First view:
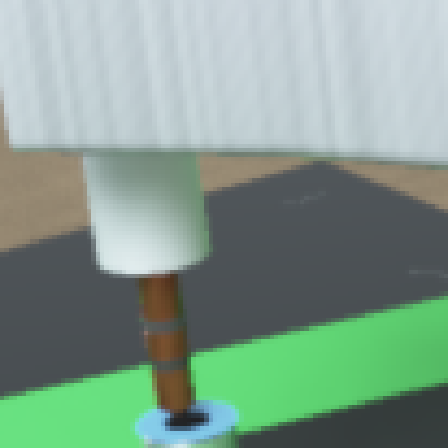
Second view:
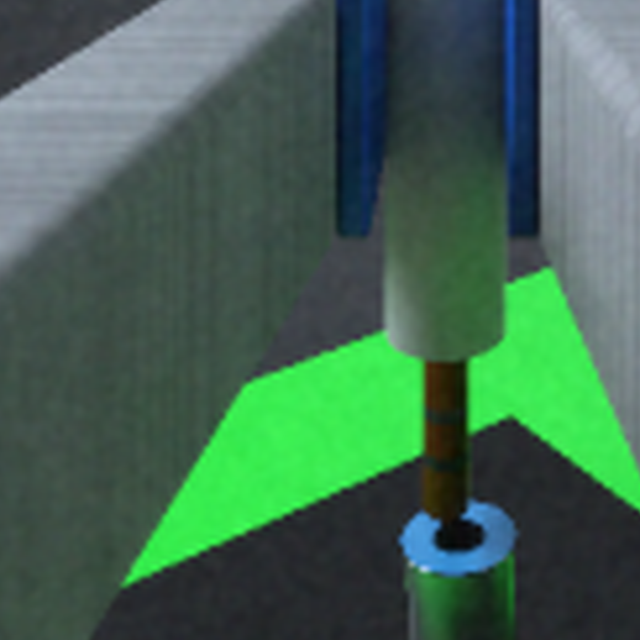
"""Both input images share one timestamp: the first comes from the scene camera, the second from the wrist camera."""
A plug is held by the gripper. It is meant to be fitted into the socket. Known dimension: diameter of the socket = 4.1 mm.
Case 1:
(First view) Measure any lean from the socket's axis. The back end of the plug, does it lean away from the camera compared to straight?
Yes

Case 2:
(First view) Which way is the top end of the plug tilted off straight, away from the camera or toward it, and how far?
Away from the camera, 2.5 degrees

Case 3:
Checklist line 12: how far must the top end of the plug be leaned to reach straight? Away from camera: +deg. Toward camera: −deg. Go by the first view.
-2.5°

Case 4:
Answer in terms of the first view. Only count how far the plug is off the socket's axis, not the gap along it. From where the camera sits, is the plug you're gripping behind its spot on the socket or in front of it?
In front

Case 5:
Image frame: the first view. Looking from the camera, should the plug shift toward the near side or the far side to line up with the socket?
Far side

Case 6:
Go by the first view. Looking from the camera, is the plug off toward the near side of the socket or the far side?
Near side

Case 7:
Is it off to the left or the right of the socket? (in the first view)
left
